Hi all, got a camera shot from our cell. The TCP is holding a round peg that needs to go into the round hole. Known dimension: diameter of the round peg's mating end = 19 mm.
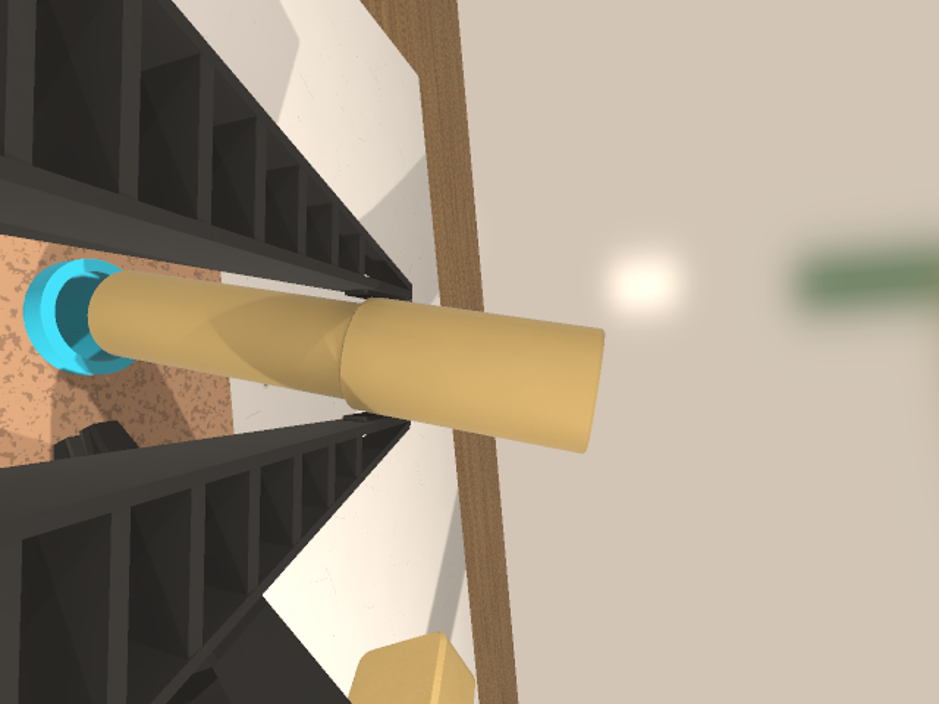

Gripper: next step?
Swing the round peg's rear end 12° toward the top of the picture, pivoting on its leading end. Then push it straight in.
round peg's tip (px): (129, 313)
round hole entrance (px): (101, 316)
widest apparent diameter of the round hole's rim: 93 px
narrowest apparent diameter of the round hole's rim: 81 px
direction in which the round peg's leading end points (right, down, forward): [-0.96, -0.15, 0.22]
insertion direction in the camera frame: [-0.97, 0.06, 0.23]
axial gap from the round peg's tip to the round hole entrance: 7.7 mm
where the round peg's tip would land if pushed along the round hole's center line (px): (100, 316)
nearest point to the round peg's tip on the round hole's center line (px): (129, 314)
